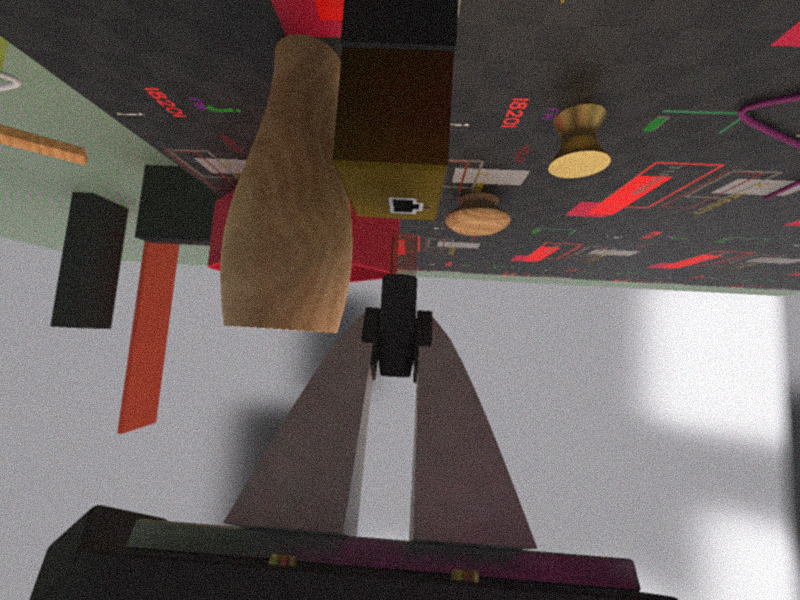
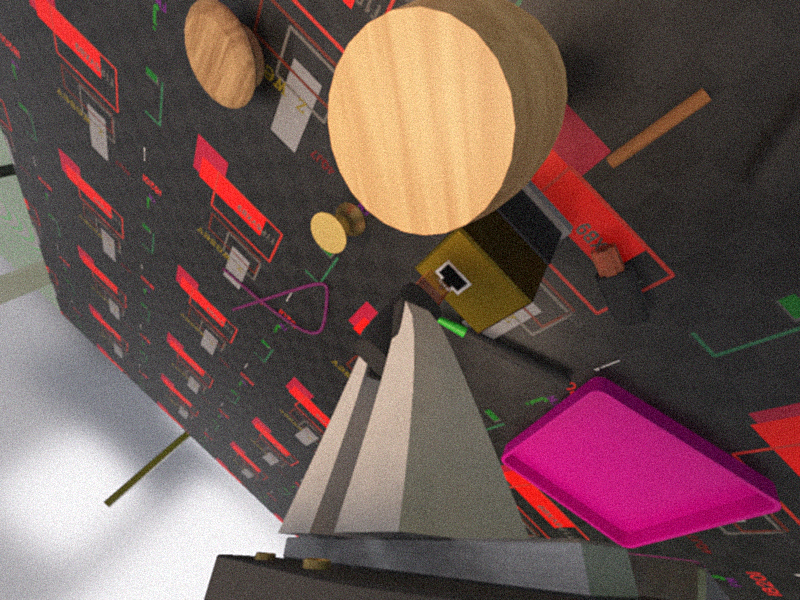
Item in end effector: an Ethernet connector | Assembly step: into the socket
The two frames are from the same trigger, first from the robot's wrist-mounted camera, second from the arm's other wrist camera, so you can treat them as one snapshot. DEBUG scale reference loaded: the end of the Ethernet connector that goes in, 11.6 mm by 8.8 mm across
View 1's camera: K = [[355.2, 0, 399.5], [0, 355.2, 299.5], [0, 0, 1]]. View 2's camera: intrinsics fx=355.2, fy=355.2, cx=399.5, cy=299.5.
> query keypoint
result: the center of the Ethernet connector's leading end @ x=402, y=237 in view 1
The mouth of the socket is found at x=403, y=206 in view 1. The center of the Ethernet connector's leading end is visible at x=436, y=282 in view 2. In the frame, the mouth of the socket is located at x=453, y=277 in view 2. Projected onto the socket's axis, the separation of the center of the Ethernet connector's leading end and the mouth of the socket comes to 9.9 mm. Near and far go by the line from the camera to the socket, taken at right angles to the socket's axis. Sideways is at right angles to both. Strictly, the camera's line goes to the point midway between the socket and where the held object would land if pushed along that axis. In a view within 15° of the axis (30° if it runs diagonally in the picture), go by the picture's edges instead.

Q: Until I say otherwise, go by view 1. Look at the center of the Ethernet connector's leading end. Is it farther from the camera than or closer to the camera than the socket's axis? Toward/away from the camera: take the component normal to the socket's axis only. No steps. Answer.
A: Farther

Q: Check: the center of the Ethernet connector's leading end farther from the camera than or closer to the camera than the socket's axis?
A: Farther

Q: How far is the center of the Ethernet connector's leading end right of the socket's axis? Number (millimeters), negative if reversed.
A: 0.4

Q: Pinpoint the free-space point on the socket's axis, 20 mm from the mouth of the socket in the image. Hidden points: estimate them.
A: x=399, y=262

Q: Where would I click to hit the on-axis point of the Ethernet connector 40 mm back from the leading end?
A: x=396, y=350

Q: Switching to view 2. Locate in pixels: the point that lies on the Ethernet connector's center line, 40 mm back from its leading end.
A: x=388, y=343

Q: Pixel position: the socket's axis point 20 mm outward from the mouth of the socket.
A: x=433, y=302

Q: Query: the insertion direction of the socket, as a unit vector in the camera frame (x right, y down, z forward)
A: [0.48, -0.52, 0.71]

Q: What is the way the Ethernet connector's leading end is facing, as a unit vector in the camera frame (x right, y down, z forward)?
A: [0.47, -0.54, 0.70]

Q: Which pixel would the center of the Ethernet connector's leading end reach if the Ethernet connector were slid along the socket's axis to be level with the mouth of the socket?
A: x=445, y=271

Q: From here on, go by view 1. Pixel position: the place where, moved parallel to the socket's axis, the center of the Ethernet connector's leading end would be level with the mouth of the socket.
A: x=403, y=210

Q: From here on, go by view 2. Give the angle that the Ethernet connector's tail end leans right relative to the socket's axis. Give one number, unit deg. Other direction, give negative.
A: 1
